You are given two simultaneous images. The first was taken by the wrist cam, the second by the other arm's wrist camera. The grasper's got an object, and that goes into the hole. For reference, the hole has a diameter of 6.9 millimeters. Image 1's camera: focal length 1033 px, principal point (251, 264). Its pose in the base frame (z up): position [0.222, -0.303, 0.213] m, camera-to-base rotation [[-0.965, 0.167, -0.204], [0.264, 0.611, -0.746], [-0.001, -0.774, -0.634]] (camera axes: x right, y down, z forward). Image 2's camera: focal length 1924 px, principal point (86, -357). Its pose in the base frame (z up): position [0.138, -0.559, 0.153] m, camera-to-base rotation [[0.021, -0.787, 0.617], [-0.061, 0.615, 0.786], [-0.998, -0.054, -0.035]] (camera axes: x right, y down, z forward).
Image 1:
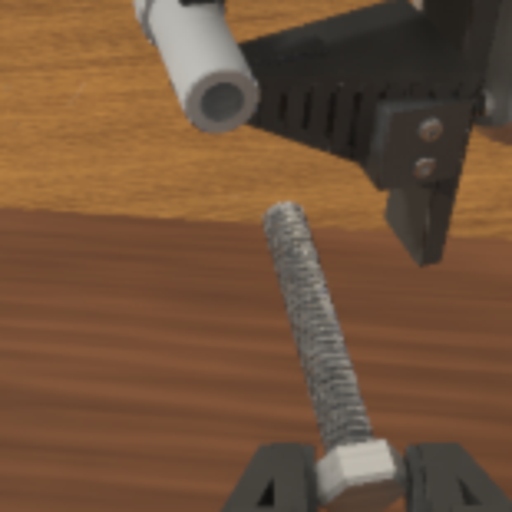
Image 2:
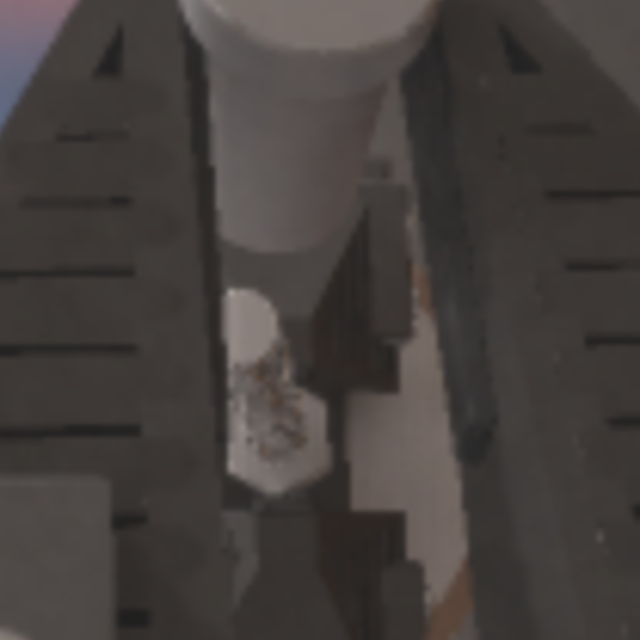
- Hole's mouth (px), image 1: (222, 102)
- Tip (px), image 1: (282, 216)
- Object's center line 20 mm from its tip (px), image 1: (319, 339)
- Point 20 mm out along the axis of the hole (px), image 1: (257, 182)
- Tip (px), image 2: (243, 326)
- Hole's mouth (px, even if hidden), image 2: (270, 170)
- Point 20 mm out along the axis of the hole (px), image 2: (249, 275)
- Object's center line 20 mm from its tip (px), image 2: (262, 389)
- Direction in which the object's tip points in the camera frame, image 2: [-0.15, -0.56, -0.81]
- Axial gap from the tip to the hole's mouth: 28 mm
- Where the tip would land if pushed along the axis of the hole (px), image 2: (271, 187)
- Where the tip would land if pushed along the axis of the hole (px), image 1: (230, 101)
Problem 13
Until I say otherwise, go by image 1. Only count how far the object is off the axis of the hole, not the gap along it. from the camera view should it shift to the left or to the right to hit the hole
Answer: to the left
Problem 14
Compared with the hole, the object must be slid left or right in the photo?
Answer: Left
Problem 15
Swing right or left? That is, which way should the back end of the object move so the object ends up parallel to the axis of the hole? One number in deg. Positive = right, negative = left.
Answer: 6.4
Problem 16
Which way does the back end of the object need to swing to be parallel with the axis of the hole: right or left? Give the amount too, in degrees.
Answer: 6.4° right
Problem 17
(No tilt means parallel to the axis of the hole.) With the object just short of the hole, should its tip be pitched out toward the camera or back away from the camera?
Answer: Back away from the camera
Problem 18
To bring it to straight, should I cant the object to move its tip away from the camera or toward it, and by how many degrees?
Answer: Tip away from the camera, 7.0°
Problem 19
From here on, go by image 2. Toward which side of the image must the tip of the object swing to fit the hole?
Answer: Right
